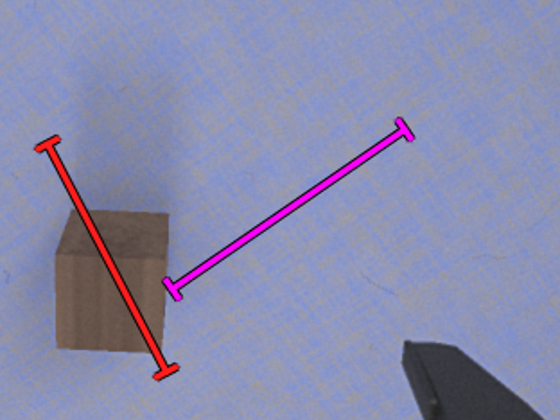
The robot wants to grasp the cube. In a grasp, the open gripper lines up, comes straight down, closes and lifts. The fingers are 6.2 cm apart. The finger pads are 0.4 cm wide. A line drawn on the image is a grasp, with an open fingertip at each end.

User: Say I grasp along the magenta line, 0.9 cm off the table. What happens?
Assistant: A finger hits the cube on the way in.
